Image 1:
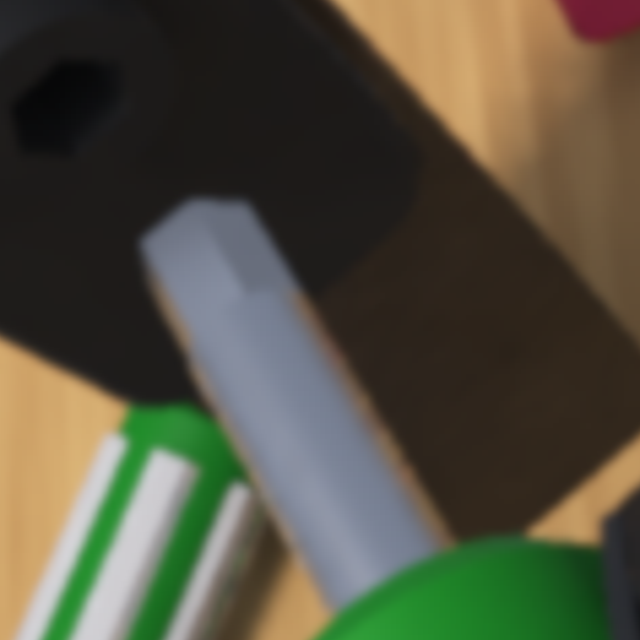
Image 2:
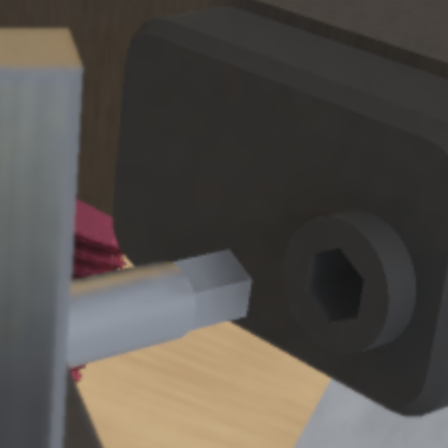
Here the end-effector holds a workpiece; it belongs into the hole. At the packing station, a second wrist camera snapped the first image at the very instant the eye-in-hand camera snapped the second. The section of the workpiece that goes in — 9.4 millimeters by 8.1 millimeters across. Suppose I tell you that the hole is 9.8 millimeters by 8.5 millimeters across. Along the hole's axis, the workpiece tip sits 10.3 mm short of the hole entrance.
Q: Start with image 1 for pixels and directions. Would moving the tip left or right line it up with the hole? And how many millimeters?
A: 1.8 mm left
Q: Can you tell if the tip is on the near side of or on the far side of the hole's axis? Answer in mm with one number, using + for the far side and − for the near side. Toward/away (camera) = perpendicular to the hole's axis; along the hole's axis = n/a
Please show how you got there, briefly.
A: Image 1: tip at [194, 238], hole at [70, 108]
Image 2: tip at [227, 285], hole at [333, 286]
Let g be the gap along the axis, d the offset away from image 1's camera, and s the offset to the right in image 1
s ≈ 1.8 mm
In image 1 it looks 12.3 mm out along the axis: 0.74 g + 0.67 d - 0.01 s = 12.3
In image 2 it looks -3.7 mm across the axis (down is positive): -0.72 d + 0.69 s = -3.7
Solving: g = 10.4 mm, d = 6.9 mm
Answer: 6.9
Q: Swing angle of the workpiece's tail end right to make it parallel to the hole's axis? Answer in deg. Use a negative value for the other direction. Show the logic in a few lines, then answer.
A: Tip at [194, 238]
30 mm back along its center line: [378, 557]
If it were straight, that would be at [414, 543]
The difference has a component of 37.3 px left
At about 15.49 px/mm, that's 37.3 / 15.49 = 2.4 mm
Its tail end leans asin(2.4 / 30) = 5° that way, so its tip points right
Answer: 5
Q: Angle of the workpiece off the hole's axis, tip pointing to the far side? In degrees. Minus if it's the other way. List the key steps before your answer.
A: Tip at [194, 238]
30 mm back along its center line: [378, 557]
If it were straight, that would be at [414, 543]
The difference has a component of 7.9 px to the near side
At about 6.52 px/mm, that's 7.9 / 6.52 = 1.2 mm
Its tail end leans asin(1.2 / 30) = 2° that way, so its tip points to the far side
Answer: 2
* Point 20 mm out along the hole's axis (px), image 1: [205, 299]
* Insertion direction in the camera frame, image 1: [-0.56, -0.71, 0.42]
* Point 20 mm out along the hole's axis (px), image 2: [206, 324]
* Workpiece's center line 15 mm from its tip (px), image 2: [134, 308]
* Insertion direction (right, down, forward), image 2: [0.85, -0.24, 0.47]
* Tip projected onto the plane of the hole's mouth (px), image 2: [290, 267]
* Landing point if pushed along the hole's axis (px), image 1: [128, 147]
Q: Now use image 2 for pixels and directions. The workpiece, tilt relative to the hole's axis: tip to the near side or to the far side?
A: Far side
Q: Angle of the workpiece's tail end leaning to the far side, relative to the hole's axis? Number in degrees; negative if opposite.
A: -5
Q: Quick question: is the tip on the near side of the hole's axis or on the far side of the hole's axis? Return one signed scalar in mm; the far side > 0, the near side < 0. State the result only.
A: 6.1
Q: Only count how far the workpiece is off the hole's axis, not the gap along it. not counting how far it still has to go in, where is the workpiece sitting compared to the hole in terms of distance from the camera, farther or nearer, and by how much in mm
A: farther, 6.1 mm
